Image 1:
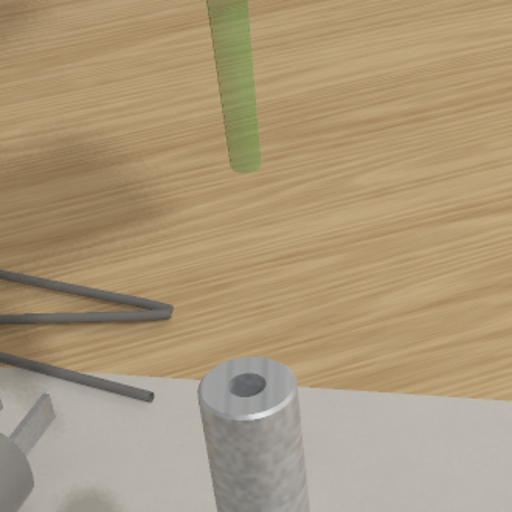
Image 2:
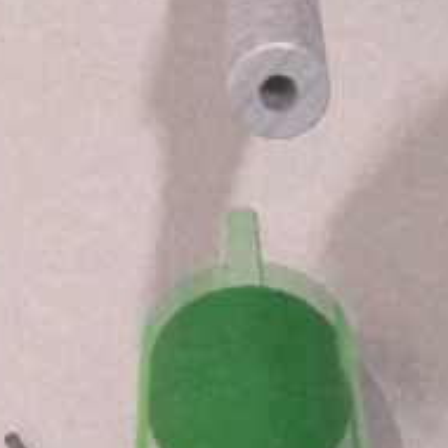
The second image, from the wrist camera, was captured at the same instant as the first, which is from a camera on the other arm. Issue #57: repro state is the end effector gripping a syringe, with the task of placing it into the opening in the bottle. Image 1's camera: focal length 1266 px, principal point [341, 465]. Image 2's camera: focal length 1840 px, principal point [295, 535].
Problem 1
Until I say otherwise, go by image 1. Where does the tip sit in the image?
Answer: [245, 165]
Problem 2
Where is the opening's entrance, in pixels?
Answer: [246, 385]
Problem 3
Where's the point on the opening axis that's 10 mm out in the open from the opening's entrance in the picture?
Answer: [236, 310]
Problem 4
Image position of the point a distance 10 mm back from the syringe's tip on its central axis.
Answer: [234, 69]
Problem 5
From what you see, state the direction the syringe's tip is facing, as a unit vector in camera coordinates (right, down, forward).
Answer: [0.05, 0.74, 0.67]
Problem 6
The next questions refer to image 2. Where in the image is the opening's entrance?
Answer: [278, 93]
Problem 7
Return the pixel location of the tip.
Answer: [242, 220]
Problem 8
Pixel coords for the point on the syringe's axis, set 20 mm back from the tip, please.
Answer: [246, 331]
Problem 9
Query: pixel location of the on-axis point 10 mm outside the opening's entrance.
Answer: [282, 136]
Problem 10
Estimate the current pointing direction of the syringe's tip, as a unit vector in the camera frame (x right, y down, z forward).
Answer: [-0.04, -0.62, 0.78]
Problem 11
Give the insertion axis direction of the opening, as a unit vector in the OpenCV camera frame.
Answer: [-0.04, -0.62, 0.78]
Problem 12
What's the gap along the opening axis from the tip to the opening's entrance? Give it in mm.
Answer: 24 mm
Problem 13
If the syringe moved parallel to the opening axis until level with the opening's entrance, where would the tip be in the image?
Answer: [237, 107]
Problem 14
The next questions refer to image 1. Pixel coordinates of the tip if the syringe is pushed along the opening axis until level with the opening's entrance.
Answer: [268, 361]
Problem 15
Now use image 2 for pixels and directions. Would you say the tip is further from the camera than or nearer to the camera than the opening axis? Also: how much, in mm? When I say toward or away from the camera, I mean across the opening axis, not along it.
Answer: 1 mm further
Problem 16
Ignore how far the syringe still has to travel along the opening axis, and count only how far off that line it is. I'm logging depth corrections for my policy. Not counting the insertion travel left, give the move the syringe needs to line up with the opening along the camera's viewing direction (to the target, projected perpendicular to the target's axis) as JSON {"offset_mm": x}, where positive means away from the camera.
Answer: {"offset_mm": -1}
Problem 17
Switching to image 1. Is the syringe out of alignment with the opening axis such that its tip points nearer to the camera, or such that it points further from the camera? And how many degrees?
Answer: 0°
